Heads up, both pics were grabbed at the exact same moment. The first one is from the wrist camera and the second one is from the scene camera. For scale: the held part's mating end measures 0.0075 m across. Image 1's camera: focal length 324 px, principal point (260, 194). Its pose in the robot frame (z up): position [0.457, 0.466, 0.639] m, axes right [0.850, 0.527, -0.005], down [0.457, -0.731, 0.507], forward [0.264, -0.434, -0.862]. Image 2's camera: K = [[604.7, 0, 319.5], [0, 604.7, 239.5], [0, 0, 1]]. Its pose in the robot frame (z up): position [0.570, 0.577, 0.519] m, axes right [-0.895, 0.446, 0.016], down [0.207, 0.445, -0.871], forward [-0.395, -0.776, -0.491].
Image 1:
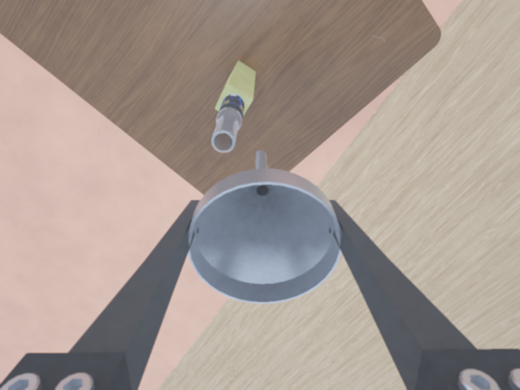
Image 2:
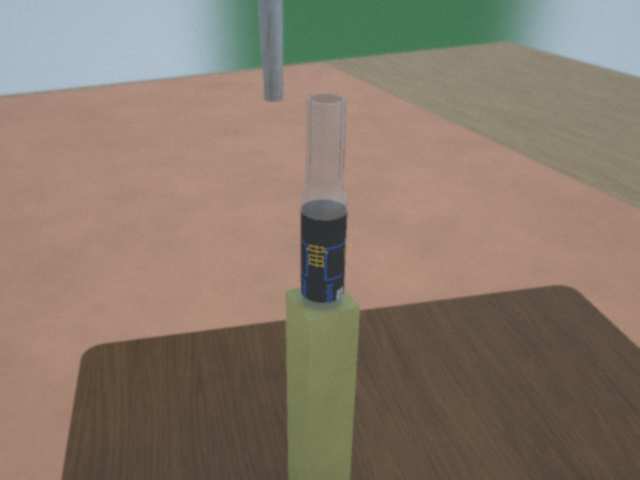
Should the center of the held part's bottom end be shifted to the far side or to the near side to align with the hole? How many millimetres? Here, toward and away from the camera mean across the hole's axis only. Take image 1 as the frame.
near side, 2.7 mm

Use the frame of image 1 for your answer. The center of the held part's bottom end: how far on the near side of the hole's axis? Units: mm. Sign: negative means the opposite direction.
-2.7

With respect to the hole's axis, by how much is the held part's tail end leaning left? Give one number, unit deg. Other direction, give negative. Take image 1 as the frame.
-1

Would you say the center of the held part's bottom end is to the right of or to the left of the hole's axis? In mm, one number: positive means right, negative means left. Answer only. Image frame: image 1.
23.1

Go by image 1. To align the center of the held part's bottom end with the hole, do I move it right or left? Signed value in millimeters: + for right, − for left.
-23.1
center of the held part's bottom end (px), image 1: (261, 154)
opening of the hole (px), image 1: (223, 142)
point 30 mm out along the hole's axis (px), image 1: (217, 163)
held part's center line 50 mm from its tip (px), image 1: (262, 198)
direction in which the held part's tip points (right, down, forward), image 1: [-0.01, -0.51, 0.86]
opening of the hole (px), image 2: (326, 98)
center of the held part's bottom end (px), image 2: (273, 99)
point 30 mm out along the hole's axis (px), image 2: (328, 6)
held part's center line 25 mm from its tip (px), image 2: (270, 17)
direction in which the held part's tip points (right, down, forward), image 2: [-0.01, 0.86, 0.50]
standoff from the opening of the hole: 4.0 mm
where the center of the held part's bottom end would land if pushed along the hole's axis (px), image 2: (273, 111)
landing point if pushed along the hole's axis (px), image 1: (261, 151)
